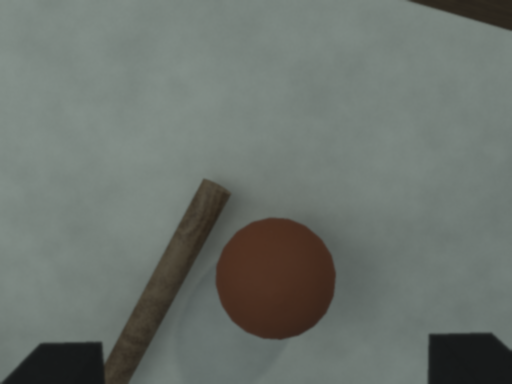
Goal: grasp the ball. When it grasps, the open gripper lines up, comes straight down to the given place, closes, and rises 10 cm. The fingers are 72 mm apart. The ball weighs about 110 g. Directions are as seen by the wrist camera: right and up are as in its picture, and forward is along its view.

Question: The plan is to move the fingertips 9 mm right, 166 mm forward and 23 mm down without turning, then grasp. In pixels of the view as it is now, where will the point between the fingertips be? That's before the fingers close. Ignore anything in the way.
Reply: [276, 301]

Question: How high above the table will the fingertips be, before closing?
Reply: 57 mm

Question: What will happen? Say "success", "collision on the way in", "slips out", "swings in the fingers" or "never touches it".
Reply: slips out
